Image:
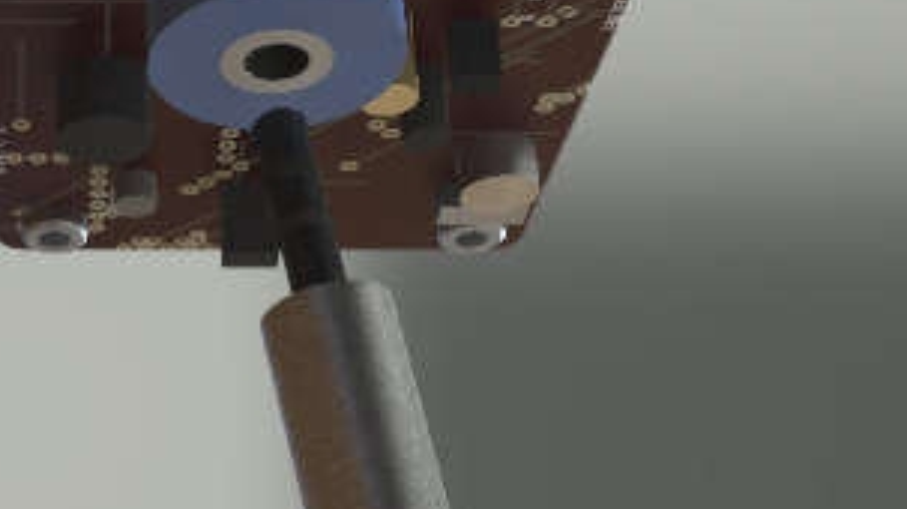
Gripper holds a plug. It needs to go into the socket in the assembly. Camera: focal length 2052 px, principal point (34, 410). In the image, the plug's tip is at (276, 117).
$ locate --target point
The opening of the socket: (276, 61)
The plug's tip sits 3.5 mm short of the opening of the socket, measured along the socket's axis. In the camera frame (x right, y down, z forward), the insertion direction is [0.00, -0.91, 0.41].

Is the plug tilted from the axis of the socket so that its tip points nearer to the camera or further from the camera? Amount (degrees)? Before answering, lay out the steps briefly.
If it were straight, the plug would be seen about 58° from end-on
It's seen about 61° from end-on
Its rear end leans 61 - 58 = 3° further from the camera, so its tip points nearer to the camera
Answer: 3 deg nearer
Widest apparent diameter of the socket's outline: 67 px
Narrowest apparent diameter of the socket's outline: 37 px
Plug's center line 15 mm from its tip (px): (329, 326)
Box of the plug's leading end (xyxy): [257, 107, 295, 128]
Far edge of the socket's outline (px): (277, 80)
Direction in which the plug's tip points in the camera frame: [-0.17, -0.90, 0.39]
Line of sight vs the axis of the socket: 57 deg
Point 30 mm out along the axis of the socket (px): (301, 497)
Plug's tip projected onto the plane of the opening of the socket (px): (273, 71)
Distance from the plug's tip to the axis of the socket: 1.1 mm
